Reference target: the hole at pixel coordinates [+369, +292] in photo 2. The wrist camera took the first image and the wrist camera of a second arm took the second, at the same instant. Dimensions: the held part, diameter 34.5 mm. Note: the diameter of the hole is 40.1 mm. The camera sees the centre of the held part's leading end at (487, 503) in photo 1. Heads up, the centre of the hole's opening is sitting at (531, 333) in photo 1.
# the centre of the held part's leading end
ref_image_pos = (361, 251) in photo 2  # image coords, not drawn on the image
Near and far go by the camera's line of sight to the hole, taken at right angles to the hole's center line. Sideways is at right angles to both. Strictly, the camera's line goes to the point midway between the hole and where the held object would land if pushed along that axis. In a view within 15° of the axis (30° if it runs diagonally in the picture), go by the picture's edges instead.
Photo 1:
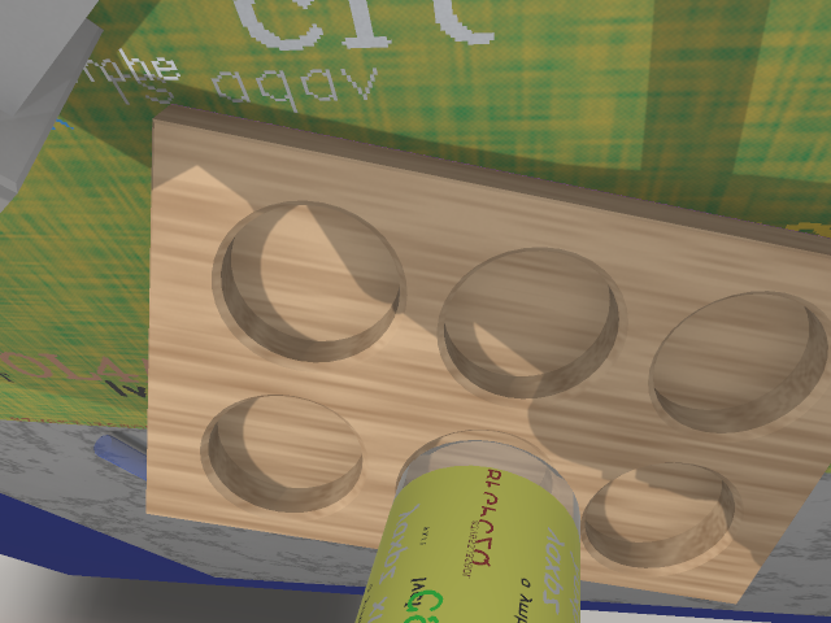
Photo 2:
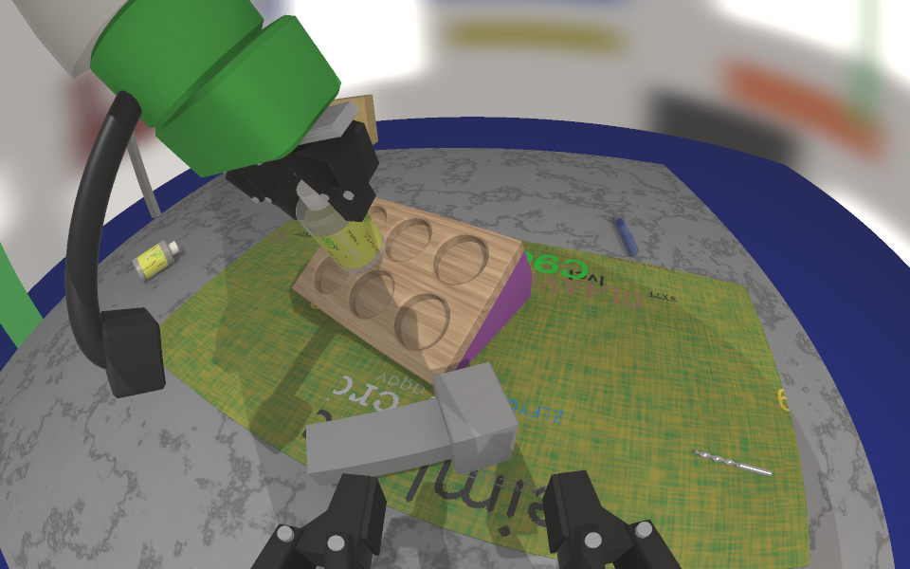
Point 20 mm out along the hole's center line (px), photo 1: (544, 385)
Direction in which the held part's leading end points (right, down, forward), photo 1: [0.20, -0.49, 0.85]
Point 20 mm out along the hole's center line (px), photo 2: (354, 280)
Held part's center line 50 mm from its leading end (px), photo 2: (327, 206)
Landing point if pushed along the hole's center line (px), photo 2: (389, 278)
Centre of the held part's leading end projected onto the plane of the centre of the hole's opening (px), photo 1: (475, 383)
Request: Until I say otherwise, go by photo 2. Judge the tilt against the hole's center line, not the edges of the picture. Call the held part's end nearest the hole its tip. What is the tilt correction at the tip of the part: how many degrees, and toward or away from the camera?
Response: 10° toward the camera
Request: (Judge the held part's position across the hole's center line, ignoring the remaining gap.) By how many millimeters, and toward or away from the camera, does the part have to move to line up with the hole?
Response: 6 mm away from the camera.
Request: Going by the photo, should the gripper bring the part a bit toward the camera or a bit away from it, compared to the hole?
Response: A bit away from the camera, 6 mm.
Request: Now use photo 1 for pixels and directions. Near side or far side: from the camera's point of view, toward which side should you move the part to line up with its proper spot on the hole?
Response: Near side
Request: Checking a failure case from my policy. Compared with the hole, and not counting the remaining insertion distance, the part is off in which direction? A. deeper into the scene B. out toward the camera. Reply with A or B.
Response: A
